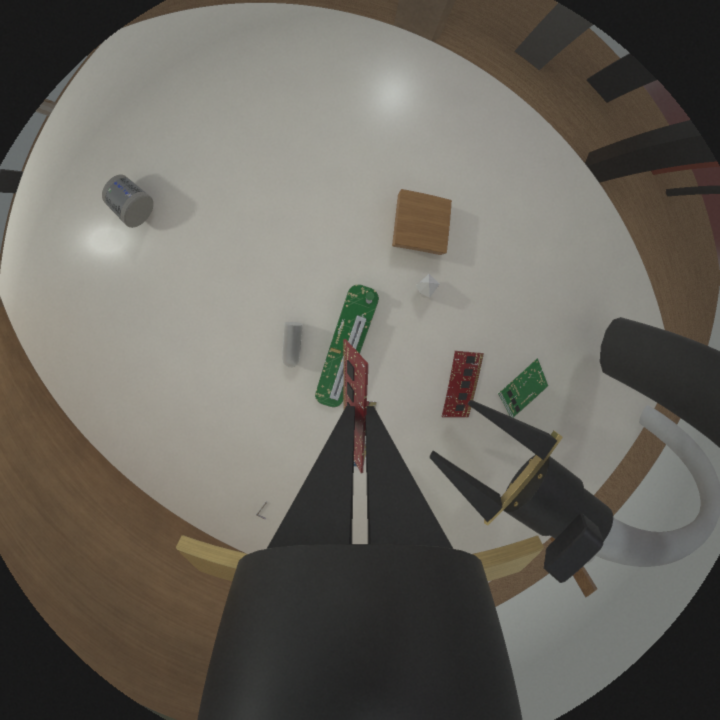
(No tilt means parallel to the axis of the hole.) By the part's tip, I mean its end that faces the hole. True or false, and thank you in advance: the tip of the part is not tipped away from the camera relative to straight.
True
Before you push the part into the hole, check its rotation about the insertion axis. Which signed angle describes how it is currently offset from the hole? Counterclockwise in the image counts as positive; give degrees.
+19°
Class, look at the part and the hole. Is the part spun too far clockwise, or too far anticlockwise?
anticlockwise
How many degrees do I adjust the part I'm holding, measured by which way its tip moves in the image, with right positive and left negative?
20°
